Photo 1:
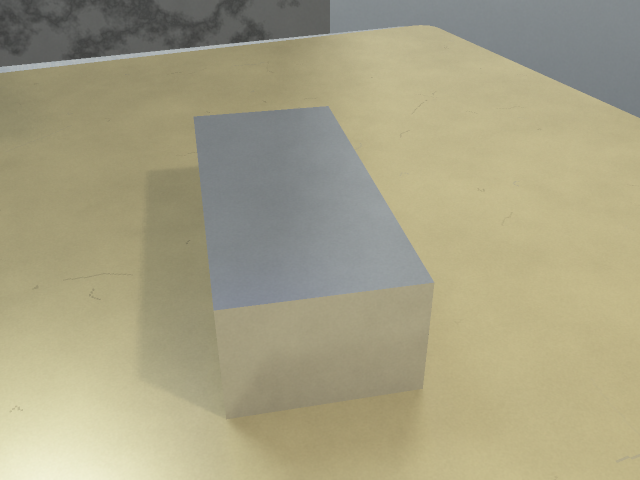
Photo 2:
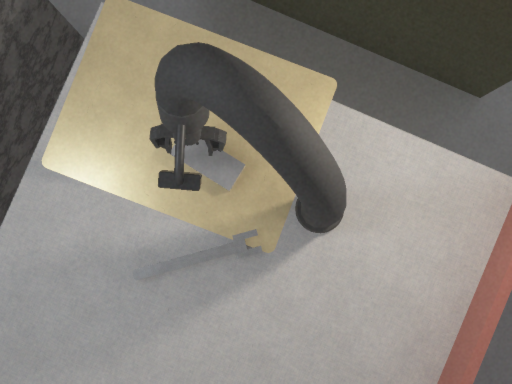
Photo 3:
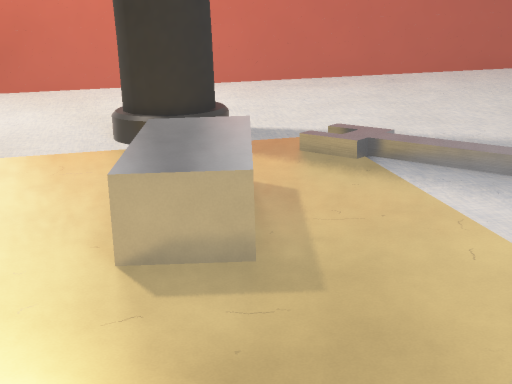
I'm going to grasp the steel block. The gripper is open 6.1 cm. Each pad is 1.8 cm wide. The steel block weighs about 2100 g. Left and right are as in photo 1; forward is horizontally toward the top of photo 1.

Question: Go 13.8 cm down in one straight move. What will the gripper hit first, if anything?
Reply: The steel block
